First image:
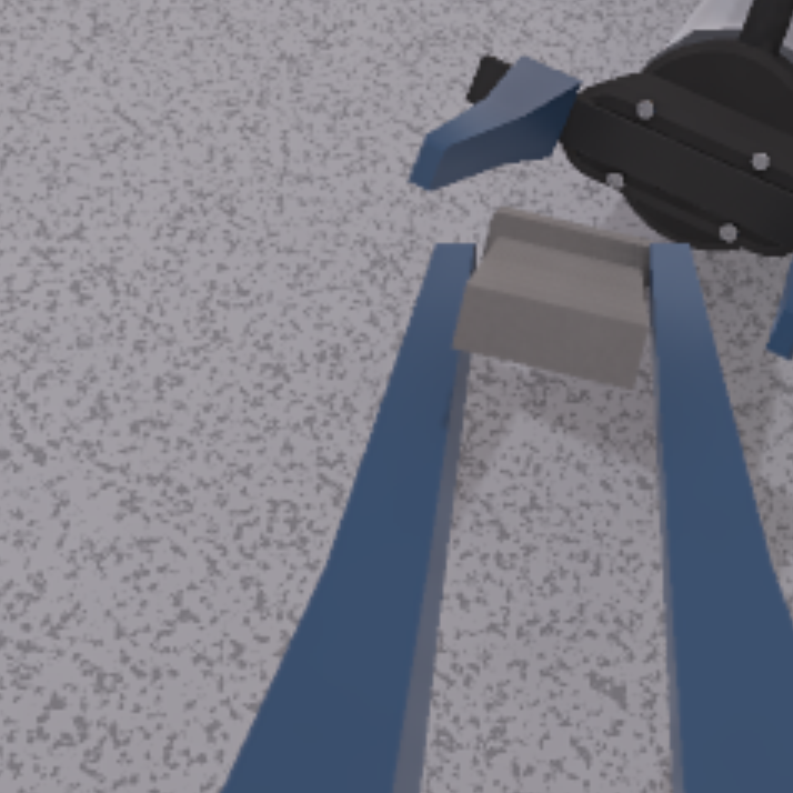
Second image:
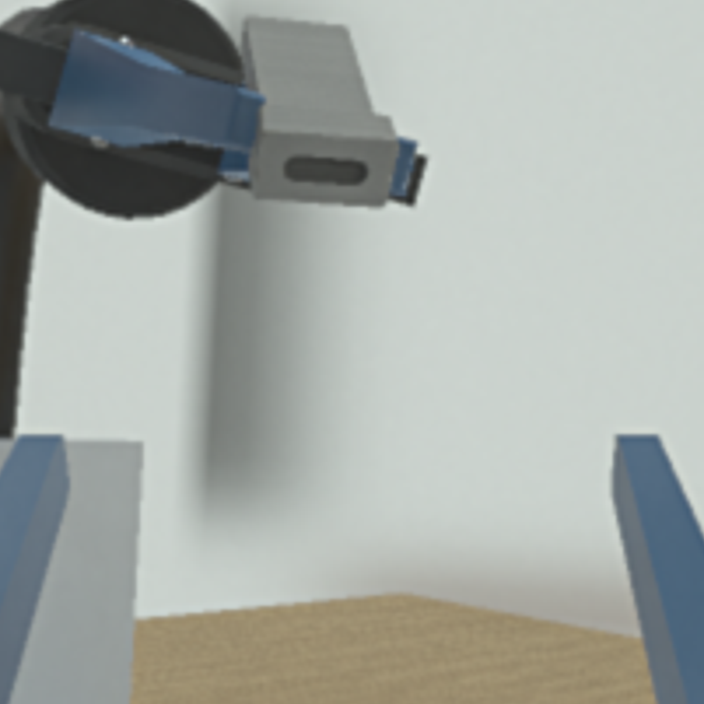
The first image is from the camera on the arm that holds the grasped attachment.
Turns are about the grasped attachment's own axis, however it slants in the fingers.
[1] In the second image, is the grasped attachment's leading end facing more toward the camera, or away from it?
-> toward

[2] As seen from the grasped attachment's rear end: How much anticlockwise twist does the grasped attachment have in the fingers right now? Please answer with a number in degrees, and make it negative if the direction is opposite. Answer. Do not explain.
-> -13

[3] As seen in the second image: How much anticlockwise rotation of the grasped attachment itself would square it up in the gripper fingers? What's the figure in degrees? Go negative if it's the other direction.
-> -13
